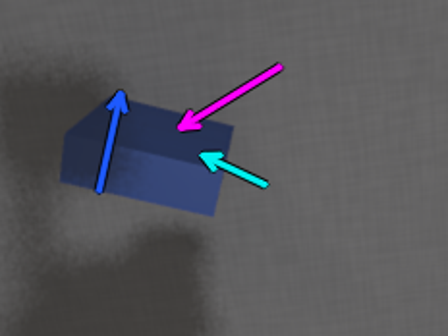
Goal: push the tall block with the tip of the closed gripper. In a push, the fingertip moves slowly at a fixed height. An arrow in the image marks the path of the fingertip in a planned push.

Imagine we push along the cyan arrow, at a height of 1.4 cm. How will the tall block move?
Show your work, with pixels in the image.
The push goes from [265, 184] to [203, 155].
In the image, it goes mostly left.
The center of mass is at [157, 150]. Projected to the push's height, it's at [165, 137].
The push's line passes through the center of mass.
Pushing left, through the center of mass, slides it with almost no turn.
Answer: It slides along with almost no turn.
